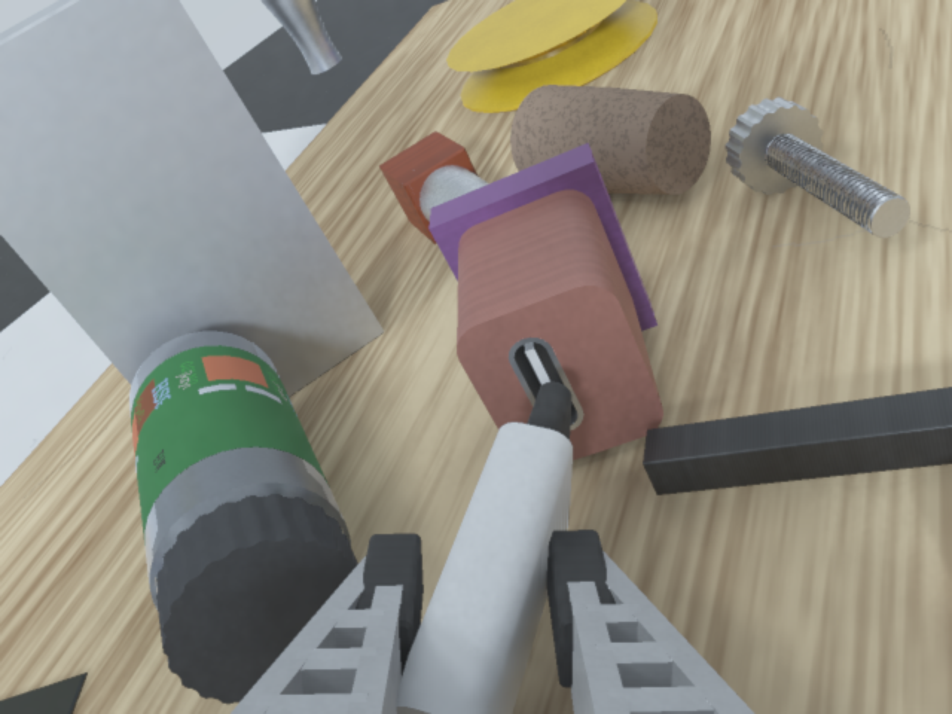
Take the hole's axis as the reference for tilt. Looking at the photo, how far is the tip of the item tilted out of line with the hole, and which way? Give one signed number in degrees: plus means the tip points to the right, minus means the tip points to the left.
20°
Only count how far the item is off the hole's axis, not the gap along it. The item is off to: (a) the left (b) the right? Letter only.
b
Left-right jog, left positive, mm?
0.7 mm
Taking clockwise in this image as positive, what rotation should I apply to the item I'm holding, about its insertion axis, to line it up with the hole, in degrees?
-23°
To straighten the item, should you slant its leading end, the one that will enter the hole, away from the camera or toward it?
away
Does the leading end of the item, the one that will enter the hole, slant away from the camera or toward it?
toward
